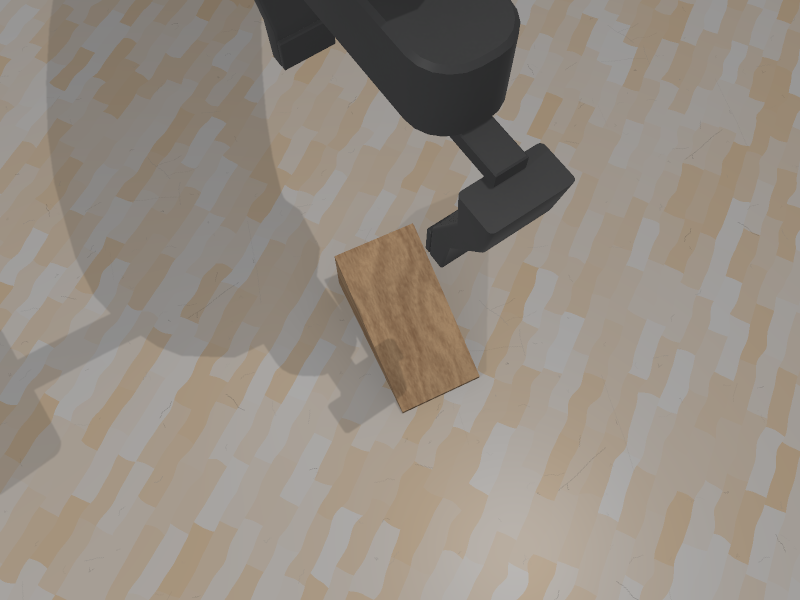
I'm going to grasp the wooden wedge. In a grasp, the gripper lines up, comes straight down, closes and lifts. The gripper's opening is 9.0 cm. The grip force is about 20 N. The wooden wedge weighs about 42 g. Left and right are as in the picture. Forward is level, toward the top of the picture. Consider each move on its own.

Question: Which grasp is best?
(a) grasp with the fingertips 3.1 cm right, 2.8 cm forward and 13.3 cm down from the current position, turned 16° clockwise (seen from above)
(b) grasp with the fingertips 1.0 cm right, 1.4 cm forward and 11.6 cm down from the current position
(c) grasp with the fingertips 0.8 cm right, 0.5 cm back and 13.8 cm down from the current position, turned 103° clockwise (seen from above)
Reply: (c)

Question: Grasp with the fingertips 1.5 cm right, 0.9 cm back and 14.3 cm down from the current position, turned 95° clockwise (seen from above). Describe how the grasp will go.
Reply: It's held firmly, and lifts cleanly.

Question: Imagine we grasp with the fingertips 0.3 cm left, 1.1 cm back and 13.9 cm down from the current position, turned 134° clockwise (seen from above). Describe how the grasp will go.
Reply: It slips out of the fingers as they lift.

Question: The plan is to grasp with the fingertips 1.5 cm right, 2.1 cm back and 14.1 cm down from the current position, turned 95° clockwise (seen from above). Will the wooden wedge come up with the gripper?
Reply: Yes.

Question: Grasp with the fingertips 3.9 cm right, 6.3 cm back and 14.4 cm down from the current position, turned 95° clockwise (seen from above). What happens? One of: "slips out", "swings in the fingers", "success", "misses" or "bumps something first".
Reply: misses

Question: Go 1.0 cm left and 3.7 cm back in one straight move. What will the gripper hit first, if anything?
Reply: Nothing

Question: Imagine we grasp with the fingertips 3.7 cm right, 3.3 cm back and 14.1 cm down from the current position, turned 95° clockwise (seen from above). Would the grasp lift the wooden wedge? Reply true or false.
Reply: false

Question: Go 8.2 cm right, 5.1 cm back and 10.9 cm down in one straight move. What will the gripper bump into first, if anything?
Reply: Nothing
